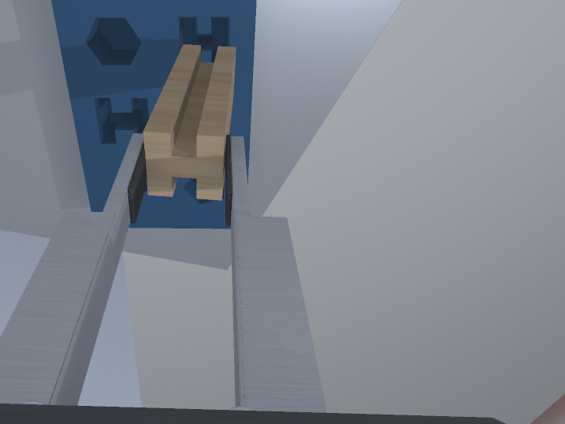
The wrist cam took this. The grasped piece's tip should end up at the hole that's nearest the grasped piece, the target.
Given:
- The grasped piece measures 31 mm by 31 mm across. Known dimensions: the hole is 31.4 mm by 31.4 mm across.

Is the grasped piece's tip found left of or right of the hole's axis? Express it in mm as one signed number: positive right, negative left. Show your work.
Tip at (209, 70), hole at (203, 42)
Gap along the axis ≈ 26.7 mm
Pushed straight in, it lands at (210, 55)
Its miss has a component of 7.9 px right
Scale that way ≈ 1.53 px/mm
Offset = 7.9 / 1.53 = 5.2 mm
So: 5.2
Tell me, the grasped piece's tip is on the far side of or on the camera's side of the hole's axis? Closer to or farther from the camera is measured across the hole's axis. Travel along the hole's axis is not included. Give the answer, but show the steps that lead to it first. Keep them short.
Tip at (209, 70), hole at (203, 42)
Gap along the axis ≈ 26.7 mm
Pushed straight in, it lands at (210, 55)
Its miss has a component of 11.9 px away from the camera
Scale that way ≈ 1.47 px/mm
Offset = 11.9 / 1.47 = 8.1 mm
So: Far side
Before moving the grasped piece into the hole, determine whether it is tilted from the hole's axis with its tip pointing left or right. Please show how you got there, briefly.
Tip at (209, 70)
50 mm back along its center line: (199, 108)
If it were straight, that would be at (206, 107)
The difference has a component of 6.9 px left
At about 2.01 px/mm, that's 6.9 / 2.01 = 3.4 mm
Its tail end leans asin(3.4 / 50) = 4° that way, so its tip points right
So: Right
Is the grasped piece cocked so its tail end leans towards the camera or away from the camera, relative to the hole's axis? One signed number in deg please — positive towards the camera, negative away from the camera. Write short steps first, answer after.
Tip at (209, 70)
50 mm back along its center line: (199, 108)
If it were straight, that would be at (206, 107)
The difference has a component of 2.4 px away from the camera
At about 1.79 px/mm, that's 2.4 / 1.79 = 1.3 mm
Its tail end leans asin(1.3 / 50) = 1° that way, so its tip points towards the camera
So: -1
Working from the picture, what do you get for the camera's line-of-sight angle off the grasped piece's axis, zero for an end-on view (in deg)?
23 degrees
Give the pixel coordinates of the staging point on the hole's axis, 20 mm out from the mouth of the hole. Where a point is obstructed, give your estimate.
(202, 53)
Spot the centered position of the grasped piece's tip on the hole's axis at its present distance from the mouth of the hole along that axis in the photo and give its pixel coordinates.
(201, 56)
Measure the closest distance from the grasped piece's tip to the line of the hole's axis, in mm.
9.6 mm
